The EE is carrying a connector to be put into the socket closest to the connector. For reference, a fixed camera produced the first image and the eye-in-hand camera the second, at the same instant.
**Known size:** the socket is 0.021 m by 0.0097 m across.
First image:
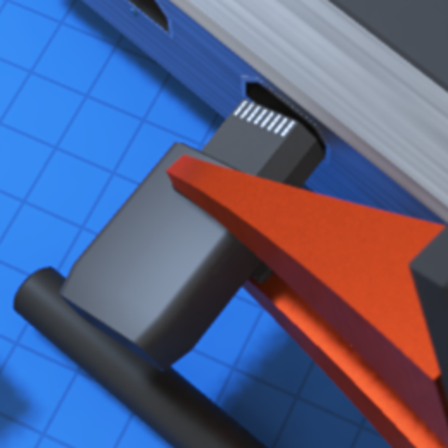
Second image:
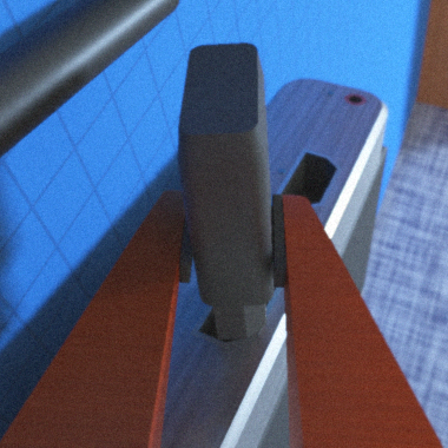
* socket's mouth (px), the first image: (285, 116)
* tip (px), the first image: (278, 124)
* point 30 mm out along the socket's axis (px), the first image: (177, 222)
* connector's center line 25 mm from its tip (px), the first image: (199, 222)
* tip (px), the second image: (243, 294)
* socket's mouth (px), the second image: (243, 300)
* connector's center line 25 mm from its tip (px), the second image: (233, 205)
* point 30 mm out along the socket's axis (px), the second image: (246, 185)
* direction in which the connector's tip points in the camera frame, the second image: [0.08, 0.81, 0.58]
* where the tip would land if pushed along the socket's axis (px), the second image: (242, 301)
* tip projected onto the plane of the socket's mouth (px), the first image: (286, 116)
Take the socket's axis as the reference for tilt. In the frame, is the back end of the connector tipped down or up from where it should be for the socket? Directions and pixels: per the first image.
down
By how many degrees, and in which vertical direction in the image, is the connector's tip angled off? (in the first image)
6° up
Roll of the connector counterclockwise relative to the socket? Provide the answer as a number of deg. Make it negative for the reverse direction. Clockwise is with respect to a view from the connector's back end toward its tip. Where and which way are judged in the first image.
23
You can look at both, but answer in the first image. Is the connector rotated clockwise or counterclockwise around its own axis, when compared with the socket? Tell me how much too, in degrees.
23 degrees counterclockwise
